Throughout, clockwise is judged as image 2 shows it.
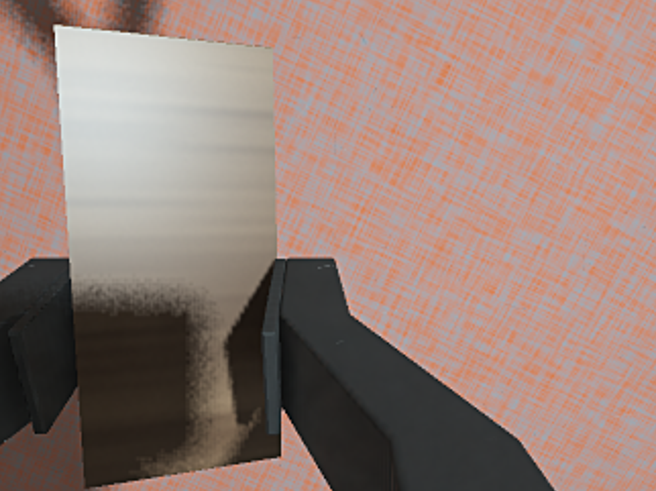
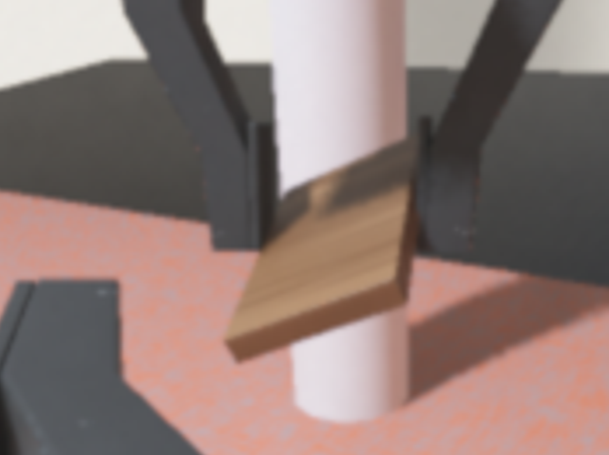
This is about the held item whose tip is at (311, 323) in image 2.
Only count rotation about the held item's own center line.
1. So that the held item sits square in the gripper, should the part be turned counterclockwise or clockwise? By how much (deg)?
clockwise, 22 degrees
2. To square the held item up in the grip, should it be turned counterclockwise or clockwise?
clockwise
